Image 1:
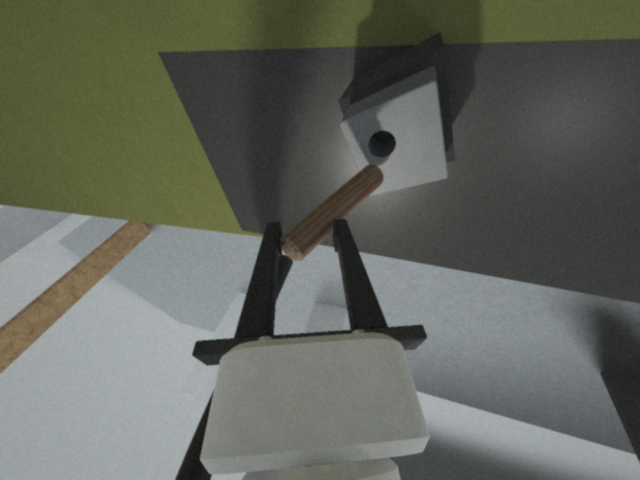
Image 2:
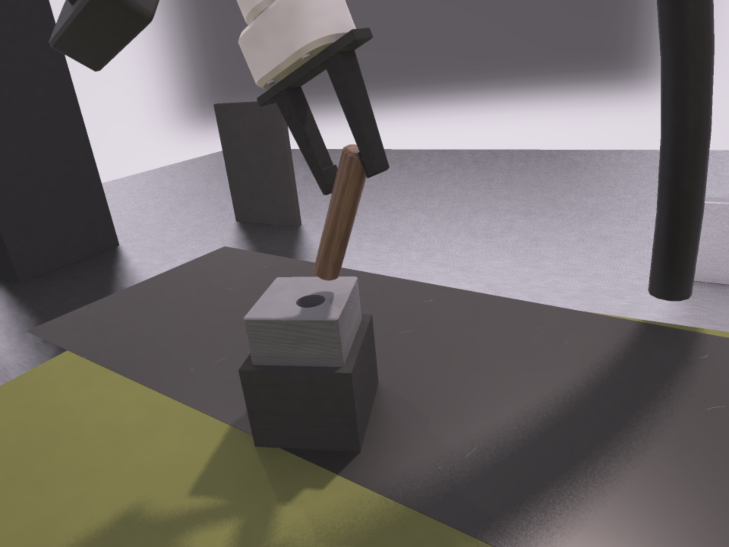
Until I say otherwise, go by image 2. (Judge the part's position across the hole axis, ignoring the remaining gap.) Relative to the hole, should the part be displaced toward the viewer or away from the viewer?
Toward the viewer
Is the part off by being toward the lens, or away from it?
Away from the lens, 11.8 mm.
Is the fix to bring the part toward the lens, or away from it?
Toward the lens, 11.8 mm.
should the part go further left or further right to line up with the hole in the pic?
further left
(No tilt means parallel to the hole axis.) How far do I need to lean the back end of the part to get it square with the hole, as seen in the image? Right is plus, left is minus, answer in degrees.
-17°
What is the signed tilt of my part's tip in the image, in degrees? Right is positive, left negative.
-17°
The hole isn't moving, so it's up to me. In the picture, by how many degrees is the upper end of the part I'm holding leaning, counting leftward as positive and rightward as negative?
-17°
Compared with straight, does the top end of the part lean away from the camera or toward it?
toward
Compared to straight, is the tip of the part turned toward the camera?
No
